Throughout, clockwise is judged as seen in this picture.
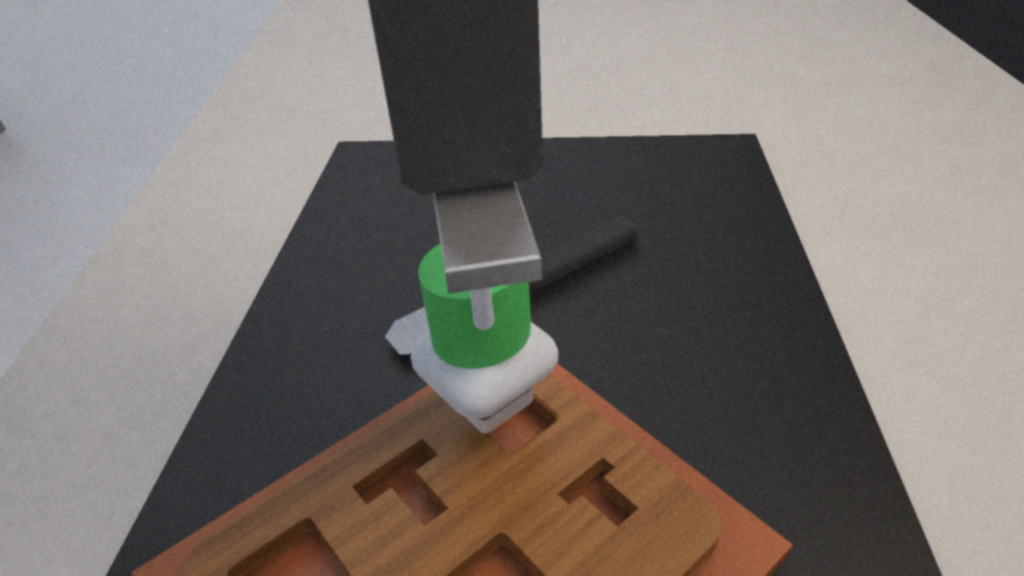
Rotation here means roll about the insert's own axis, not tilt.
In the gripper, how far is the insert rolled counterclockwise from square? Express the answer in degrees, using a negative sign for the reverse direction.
31
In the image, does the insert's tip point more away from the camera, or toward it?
Away
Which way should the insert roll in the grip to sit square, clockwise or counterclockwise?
Clockwise
